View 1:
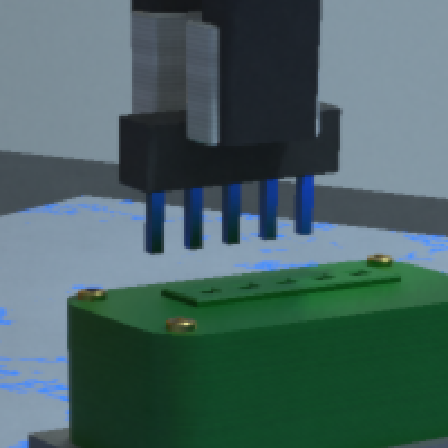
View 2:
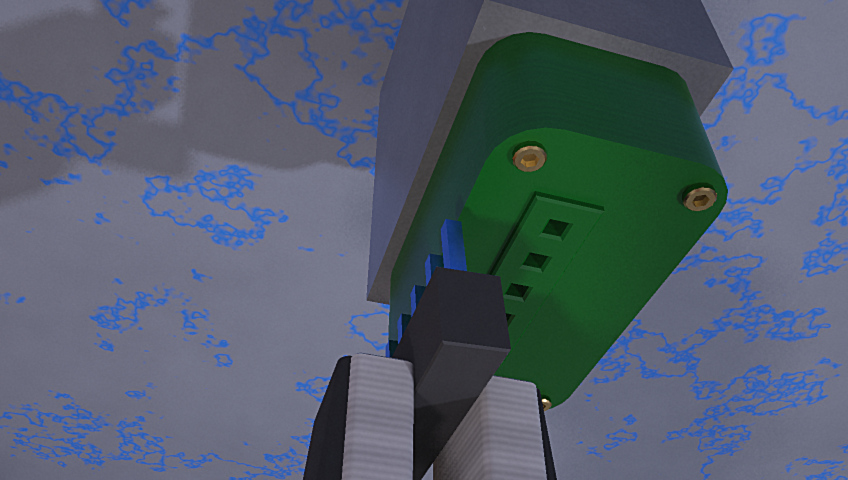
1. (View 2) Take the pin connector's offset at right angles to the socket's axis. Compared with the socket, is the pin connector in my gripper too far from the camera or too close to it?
It's too close to the camera.
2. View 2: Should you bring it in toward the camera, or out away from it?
Out away from it
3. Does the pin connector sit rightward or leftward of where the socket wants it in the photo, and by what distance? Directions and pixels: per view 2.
Leftward, 16.1 mm
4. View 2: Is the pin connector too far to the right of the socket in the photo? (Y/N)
N
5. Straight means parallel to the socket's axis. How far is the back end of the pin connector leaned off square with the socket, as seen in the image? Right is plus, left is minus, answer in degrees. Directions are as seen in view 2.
3°
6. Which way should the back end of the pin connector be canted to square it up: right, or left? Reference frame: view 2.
It should be canted left.
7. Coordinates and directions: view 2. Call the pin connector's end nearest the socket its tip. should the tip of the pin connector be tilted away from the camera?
yes
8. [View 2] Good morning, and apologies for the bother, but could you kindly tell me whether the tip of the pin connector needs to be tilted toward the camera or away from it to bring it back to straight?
Away
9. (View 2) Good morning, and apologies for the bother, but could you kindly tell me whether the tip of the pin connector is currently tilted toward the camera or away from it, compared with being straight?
Toward
